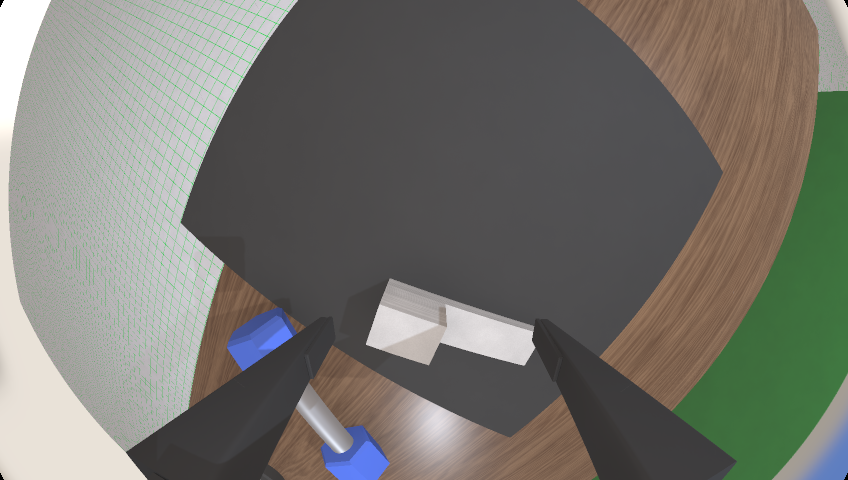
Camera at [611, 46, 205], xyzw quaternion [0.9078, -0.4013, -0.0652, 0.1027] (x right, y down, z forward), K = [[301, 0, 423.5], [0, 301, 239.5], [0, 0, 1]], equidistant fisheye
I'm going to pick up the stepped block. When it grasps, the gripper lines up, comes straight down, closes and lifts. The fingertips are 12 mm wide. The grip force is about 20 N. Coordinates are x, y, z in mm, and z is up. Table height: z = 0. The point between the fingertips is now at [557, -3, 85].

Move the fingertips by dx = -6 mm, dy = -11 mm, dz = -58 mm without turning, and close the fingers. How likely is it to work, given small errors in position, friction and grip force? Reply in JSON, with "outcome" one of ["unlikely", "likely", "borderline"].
{"outcome": "unlikely"}

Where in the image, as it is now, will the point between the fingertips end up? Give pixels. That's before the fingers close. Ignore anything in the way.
[440, 301]

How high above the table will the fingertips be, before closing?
27 mm

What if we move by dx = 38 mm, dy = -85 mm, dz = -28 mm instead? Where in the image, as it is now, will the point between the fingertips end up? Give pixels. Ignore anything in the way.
[574, 342]

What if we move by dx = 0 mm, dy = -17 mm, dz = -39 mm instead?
[455, 314]
